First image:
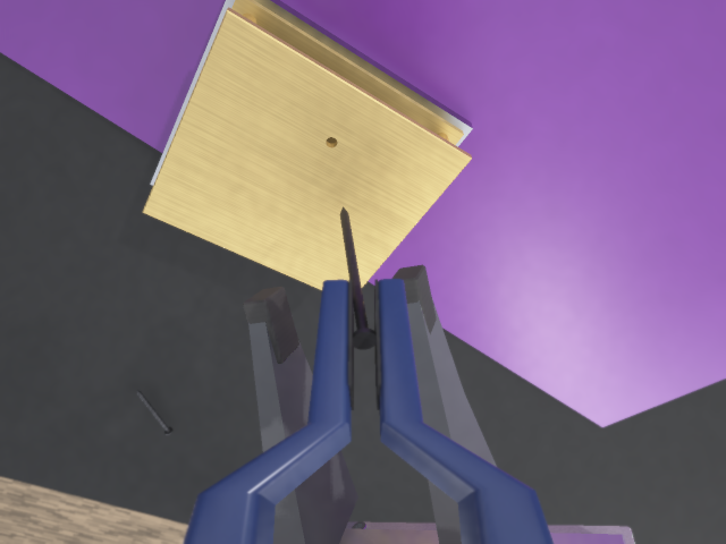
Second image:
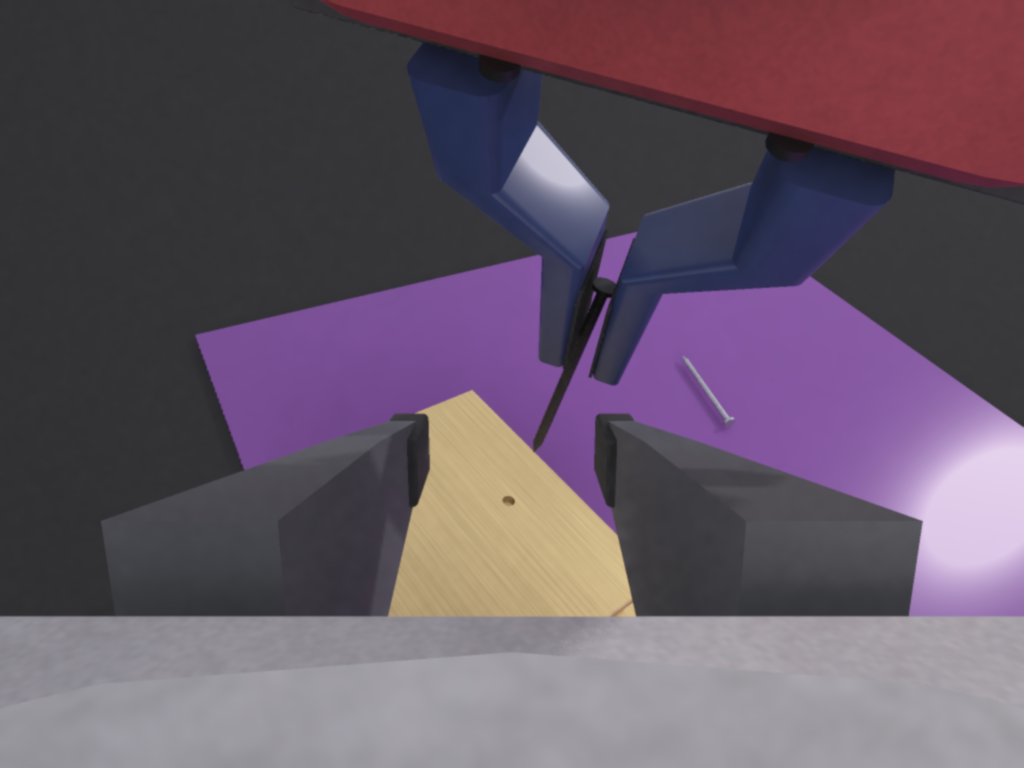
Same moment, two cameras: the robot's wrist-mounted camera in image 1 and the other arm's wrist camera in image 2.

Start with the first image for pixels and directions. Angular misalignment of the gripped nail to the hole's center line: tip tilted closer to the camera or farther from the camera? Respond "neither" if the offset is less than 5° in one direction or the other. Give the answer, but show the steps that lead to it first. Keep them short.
Tip at (343, 207)
30 mm back along its center line: (354, 279)
If it were straight, that would be at (340, 282)
The difference has a component of 2.7 px closer to the camera
At about 3.27 px/mm, that's 2.7 / 3.27 = 0.8 mm
Its rear end leans asin(0.8 / 30) = 2° that way, so its tip points farther from the camera
So: neither

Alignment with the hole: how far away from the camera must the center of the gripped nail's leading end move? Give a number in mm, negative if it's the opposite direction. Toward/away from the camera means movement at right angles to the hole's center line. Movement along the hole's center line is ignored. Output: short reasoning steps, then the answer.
The first image: tip at (343, 207), hole at (331, 142)
The second image: tip at (533, 451), hole at (508, 500)
Let g be the gap along the axis, d the offset away from the first image's camera, and s the offset to the right in the first image
s ≈ 4.3 mm
In the first image it looks 16.7 mm out along the axis: 0.46 g + 0.89 d - 0.03 s = 16.7
In the second image it looks 12.5 mm out along the axis: 0.64 g - 0.75 d - 0.18 s = 12.5
Solving: g = 26.7 mm, d = 5.1 mm
So: -5.1
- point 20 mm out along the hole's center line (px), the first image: (328, 176)
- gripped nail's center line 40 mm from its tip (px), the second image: (590, 320)
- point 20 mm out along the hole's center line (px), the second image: (520, 450)
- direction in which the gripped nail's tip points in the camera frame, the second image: [-0.26, 0.72, 0.65]
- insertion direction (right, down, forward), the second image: [-0.16, 0.75, 0.65]
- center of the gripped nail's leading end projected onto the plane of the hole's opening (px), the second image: (515, 520)
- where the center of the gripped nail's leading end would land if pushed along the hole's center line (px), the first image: (344, 158)

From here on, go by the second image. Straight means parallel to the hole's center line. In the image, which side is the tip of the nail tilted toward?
Left

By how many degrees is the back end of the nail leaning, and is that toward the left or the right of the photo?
6°, toward the right.
